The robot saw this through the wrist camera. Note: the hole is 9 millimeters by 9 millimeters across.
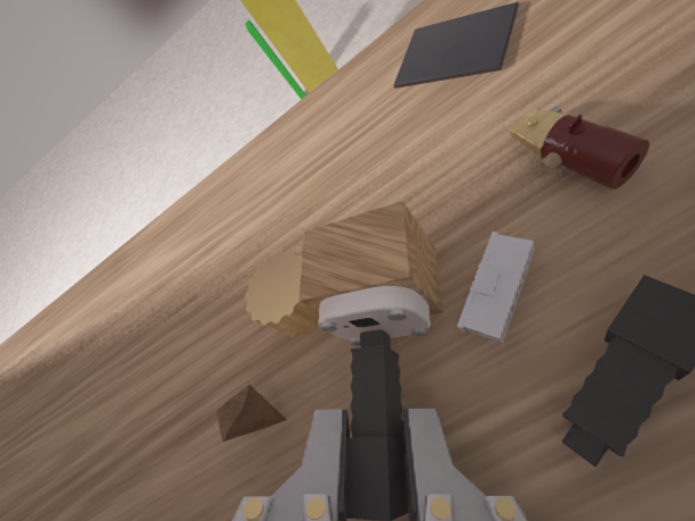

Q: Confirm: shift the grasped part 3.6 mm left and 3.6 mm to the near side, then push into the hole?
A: No. Twist the grasped part 3° counterclockwise, as seen from its rear end. Then make that move, and push it straight in.
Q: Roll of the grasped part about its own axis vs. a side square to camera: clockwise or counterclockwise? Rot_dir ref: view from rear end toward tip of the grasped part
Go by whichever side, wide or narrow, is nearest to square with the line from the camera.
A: counterclockwise
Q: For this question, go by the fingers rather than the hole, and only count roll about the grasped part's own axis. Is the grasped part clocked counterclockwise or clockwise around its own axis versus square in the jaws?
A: counterclockwise
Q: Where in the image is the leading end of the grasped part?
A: (375, 334)
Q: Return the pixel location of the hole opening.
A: (364, 322)
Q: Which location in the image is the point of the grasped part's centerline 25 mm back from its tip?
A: (377, 411)
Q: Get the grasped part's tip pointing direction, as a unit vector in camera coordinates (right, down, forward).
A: [-0.01, -0.88, 0.48]
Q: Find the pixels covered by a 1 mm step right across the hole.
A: 2.9
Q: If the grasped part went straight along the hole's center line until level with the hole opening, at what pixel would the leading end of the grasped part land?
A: (375, 325)
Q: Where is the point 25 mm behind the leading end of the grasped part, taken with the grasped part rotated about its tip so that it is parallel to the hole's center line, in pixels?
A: (377, 411)
